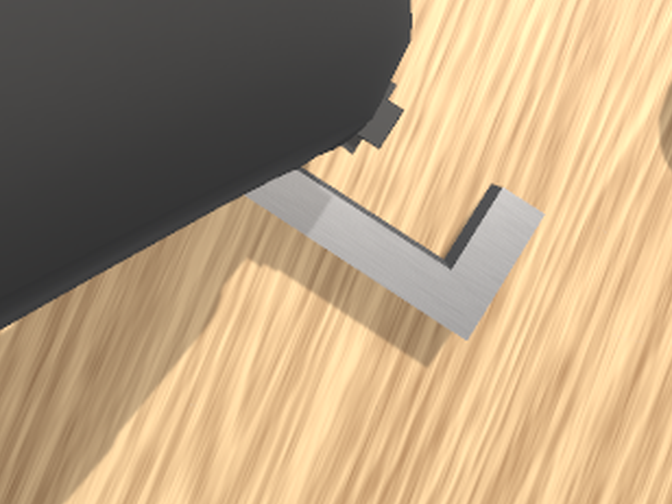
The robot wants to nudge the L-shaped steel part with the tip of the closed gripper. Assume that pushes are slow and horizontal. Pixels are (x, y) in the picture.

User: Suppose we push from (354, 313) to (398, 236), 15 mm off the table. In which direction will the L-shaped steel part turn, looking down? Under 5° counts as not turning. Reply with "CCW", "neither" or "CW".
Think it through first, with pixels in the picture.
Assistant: In the picture, it goes mostly up.
The center of mass is at (397, 238).
The push's line passes through the center of mass.
Pushing up, through the center of mass, slides it with almost no turn.
Answer: neither
